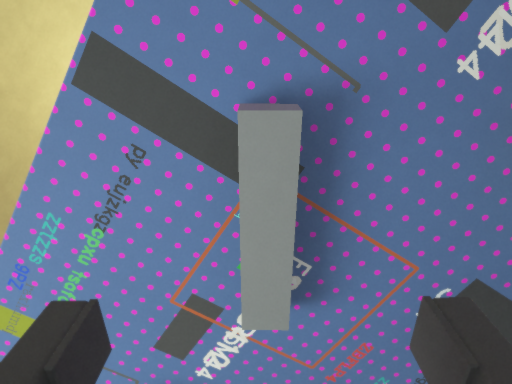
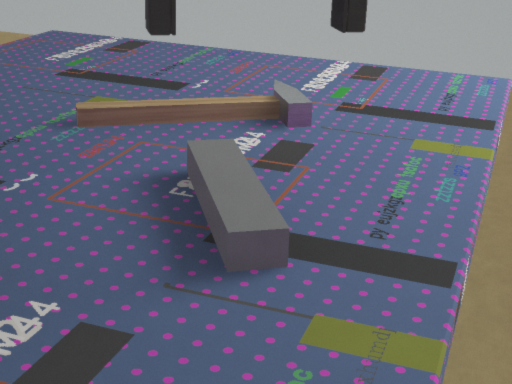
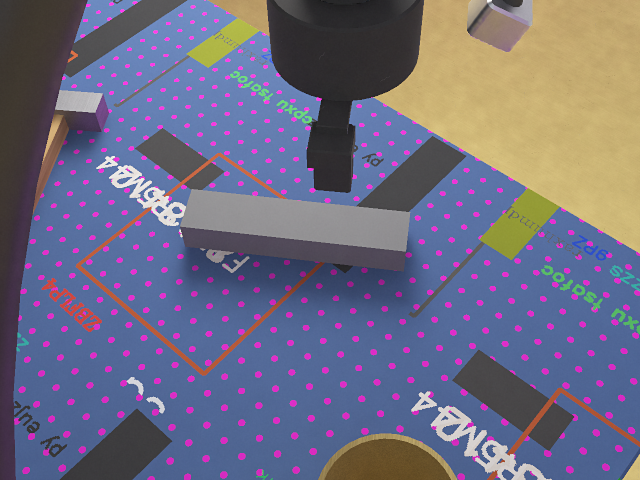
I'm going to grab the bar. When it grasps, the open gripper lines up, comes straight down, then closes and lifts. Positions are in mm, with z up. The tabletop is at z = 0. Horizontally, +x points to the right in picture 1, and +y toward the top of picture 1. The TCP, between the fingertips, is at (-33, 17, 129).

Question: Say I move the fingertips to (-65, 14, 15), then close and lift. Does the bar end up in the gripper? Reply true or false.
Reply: false

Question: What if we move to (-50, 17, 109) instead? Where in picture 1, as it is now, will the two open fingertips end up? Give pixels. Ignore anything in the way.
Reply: (85, 281) and (344, 278)
